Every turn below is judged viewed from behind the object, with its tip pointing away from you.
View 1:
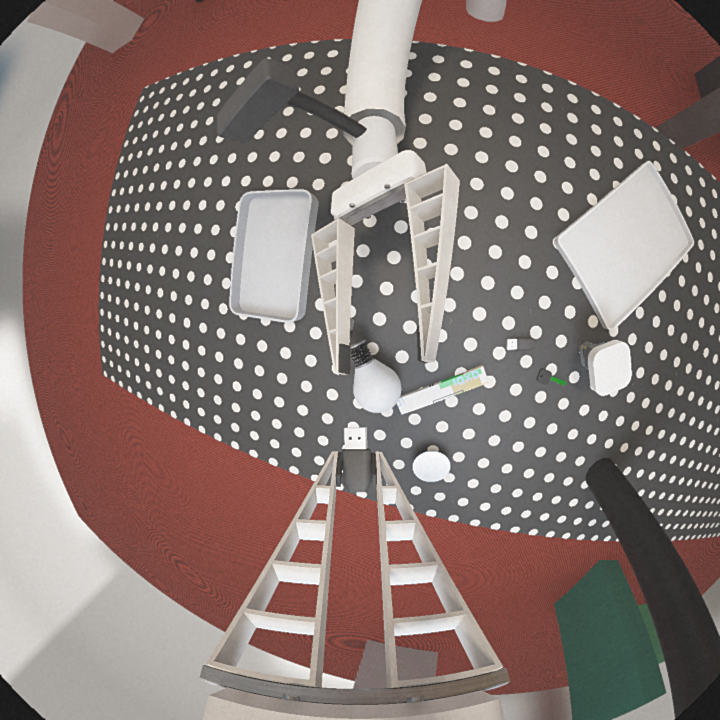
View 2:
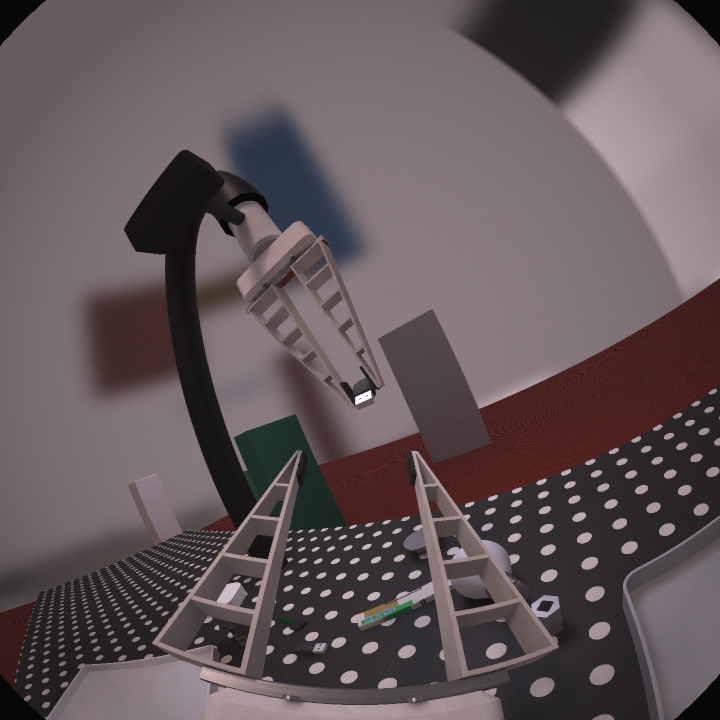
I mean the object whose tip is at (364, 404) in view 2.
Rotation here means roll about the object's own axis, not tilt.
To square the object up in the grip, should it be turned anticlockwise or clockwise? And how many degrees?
Clockwise, 15.1°
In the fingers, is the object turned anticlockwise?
Yes
